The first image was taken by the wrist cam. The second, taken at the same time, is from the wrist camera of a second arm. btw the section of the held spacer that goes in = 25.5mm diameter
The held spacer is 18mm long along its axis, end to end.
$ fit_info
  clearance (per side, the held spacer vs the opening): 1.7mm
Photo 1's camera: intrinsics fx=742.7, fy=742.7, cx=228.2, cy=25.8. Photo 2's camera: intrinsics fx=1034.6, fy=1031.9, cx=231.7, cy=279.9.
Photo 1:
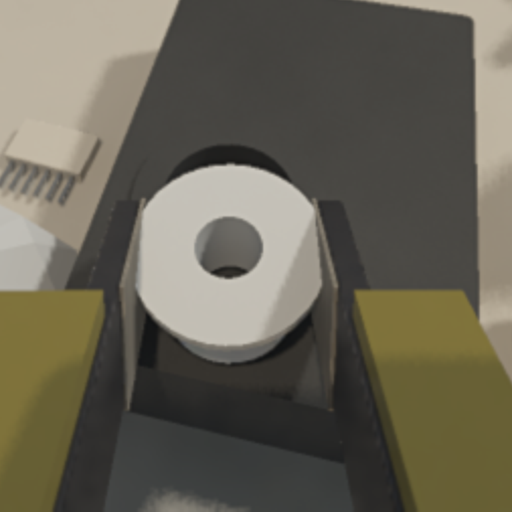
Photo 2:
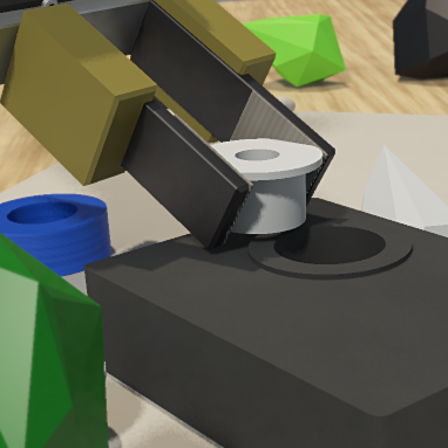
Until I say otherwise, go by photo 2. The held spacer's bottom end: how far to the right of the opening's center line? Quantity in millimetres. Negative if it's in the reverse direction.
-18.4
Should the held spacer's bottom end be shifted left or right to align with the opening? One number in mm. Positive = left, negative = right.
-18.4
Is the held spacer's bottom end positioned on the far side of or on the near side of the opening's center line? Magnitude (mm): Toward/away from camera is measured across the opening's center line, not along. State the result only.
Far side, 14.0 mm
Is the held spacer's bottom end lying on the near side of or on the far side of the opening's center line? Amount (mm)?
Far side, 14.0 mm
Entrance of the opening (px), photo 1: (228, 198)
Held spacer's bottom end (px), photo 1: (230, 294)
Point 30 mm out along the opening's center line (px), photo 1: (228, 111)
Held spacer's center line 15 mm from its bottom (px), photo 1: (228, 254)
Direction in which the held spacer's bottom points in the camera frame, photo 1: [0.02, 0.72, 0.69]
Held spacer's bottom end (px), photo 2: (258, 218)
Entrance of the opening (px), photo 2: (329, 244)
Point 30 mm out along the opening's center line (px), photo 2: (326, 131)
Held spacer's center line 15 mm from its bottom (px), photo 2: (257, 165)
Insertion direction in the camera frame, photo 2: [0.06, 0.93, 0.37]
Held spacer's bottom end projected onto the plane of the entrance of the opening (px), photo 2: (259, 229)
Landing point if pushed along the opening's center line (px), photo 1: (230, 302)
